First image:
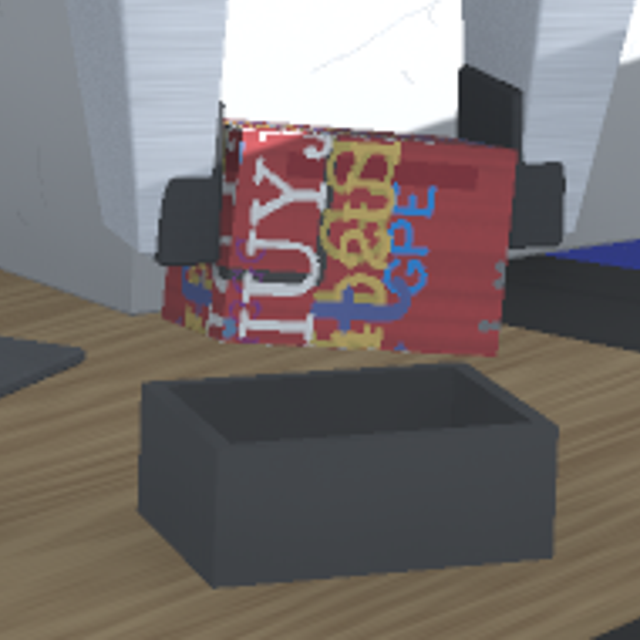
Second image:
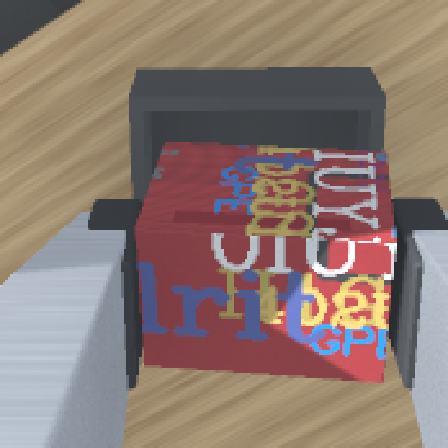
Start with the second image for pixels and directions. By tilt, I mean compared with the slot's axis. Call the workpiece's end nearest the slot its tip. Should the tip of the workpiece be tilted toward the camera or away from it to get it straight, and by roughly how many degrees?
Away from the camera, 6°
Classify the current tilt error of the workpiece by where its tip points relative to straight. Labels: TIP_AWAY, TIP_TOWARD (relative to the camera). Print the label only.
TIP_TOWARD
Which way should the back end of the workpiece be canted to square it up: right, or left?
It should be canted right.
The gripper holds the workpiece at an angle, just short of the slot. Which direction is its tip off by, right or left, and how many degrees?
Right, 7 degrees
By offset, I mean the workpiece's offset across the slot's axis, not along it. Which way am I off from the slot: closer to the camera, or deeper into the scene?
Deeper into the scene.
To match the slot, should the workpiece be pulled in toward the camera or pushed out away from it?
Pulled in
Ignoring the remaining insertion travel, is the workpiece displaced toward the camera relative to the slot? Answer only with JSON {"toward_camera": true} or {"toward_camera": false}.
{"toward_camera": false}
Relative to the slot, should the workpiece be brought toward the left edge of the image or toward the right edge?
It should be brought toward the left edge.
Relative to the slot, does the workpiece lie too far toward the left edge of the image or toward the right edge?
It lies too far toward the right edge.
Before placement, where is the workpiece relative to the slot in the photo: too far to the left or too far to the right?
It's too far to the right.
